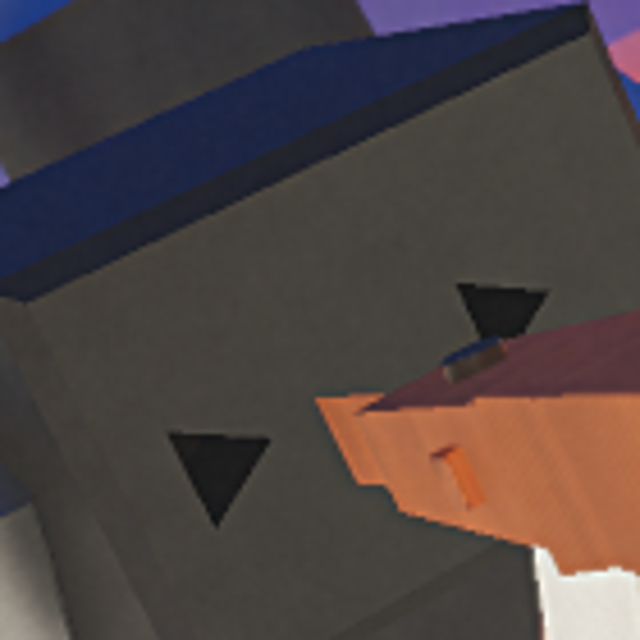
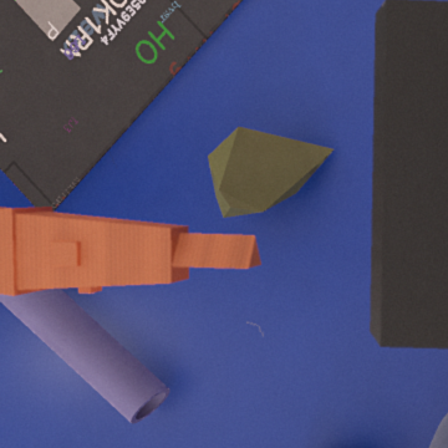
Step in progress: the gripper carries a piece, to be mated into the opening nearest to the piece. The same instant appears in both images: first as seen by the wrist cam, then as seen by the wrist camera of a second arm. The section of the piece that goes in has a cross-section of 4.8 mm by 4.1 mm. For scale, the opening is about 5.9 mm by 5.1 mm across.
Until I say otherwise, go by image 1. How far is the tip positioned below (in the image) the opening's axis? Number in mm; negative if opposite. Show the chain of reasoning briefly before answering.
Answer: Tip at (360, 428), opening at (218, 466)
Gap along the axis ≈ 17.3 mm
Pushed straight in, it lands at (228, 417)
Its miss has a component of 50.5 px toward the top of the picture
Scale that way ≈ 18.64 px/mm
Offset = 50.5 / 18.64 = 2.7 mm
Final answer: -2.7
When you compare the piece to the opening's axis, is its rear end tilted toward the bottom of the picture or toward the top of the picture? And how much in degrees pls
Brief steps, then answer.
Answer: Tip at (360, 428)
20 mm back along its center line: (534, 427)
If it were straight, that would be at (545, 445)
The difference has a component of 16.5 px toward the top of the picture
At about 22.9 px/mm, that's 16.5 / 22.9 = 0.7 mm
Its rear end leans asin(0.7 / 20) = 2° that way, so its tip points toward the bottom of the picture
Final answer: 2° up
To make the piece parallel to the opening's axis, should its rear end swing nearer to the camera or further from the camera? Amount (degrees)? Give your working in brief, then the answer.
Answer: If it were straight, the piece would be seen about 23° from end-on
It's seen about 22° from end-on
Its rear end leans 23 - 22 = 1° nearer to the camera, so its tip points further from the camera
Final answer: 1° further
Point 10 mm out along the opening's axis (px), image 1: (291, 475)
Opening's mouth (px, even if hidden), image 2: (386, 275)
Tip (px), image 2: (255, 256)
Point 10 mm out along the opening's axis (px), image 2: (307, 273)
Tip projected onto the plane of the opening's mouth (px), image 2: (389, 260)
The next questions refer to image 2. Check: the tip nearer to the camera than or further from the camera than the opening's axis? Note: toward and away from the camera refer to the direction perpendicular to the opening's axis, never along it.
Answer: Further
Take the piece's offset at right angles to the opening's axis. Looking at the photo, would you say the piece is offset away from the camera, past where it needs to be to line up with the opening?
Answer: Yes
